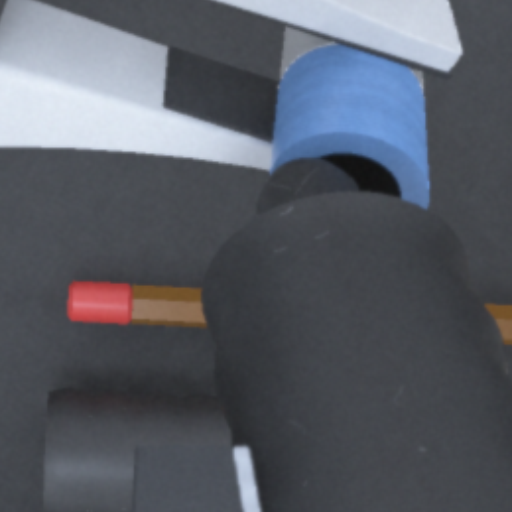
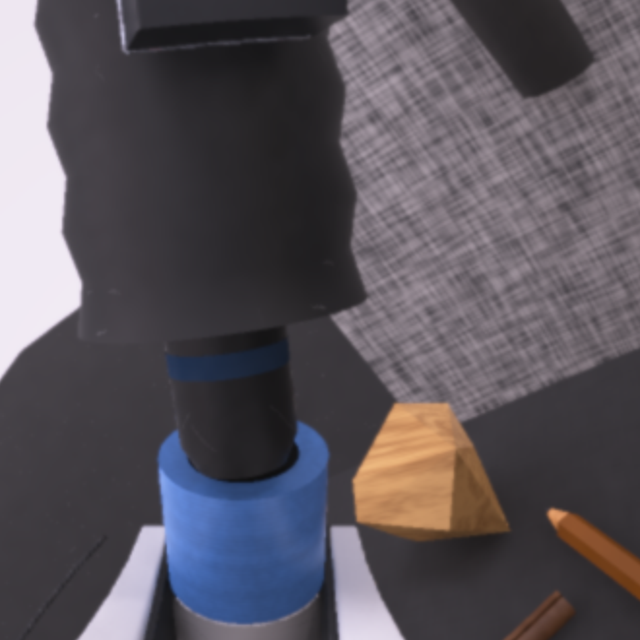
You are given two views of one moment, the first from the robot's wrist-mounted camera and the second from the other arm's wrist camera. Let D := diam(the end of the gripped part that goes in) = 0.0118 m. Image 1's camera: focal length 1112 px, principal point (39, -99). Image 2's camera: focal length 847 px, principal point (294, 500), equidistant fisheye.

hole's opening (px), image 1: (347, 191)
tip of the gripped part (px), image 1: (303, 186)
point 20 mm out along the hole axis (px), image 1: (343, 331)
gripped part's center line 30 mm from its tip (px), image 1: (370, 414)
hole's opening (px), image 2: (243, 452)
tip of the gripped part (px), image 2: (242, 463)
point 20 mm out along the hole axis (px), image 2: (239, 274)
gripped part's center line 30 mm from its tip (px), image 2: (202, 160)
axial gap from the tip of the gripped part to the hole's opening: 2.0 mm
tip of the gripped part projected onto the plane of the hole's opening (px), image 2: (243, 479)
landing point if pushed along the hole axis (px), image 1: (304, 174)

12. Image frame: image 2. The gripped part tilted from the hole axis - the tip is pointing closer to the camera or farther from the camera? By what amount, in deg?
closer, 13°

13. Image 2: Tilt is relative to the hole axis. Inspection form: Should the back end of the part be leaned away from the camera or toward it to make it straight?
The back end should be leaned 13° toward the camera.

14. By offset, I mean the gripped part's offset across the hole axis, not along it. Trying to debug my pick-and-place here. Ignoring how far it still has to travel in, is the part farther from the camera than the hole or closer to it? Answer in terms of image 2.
Closer

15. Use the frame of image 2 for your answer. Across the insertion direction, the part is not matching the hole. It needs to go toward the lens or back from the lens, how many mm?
Back from the lens, 5.3 mm.

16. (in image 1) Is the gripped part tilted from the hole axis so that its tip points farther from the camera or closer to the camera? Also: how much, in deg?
farther, 1°
